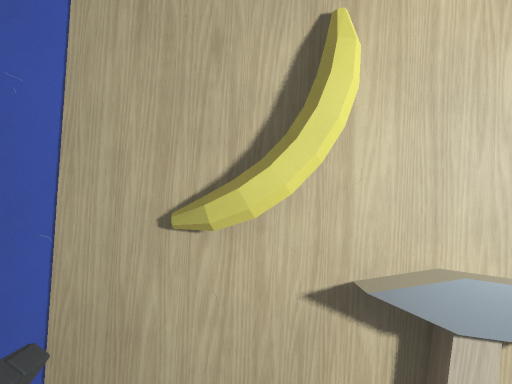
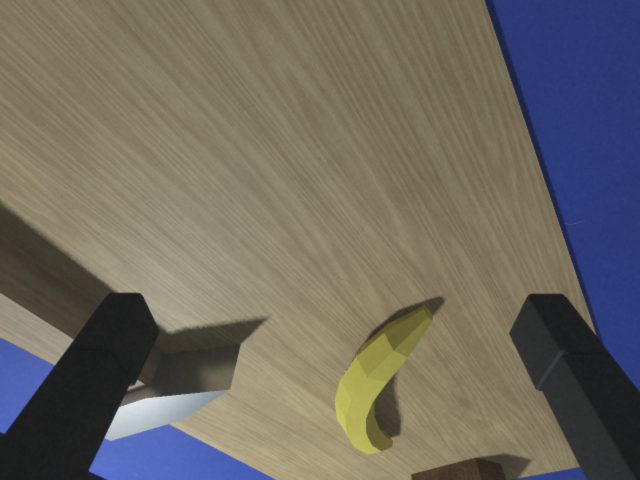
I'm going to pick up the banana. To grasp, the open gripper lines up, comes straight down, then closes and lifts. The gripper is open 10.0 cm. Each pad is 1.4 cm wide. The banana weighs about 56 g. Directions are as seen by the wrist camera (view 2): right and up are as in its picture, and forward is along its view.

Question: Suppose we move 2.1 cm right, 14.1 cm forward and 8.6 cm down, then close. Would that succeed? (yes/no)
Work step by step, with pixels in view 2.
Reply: Open fingertips: (282, 396) and (431, 398)
Their height above the table: 0.8 cm
Way in: clear.
The fingers overlap it by 1.5 cm from their tips.
Width at the pads: 2.6 cm
Once gripped, the pads press on it head-on.
Weight: about 56 g
Center of mass: (366, 399), 0.8 cm horizontally from the middle of where it's gripped
The pads can hold that.
Answer: yes

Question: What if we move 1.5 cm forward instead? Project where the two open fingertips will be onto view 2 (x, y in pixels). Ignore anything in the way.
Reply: (174, 303) and (490, 304)

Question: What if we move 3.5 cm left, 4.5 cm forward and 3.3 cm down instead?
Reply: (118, 371) and (365, 373)
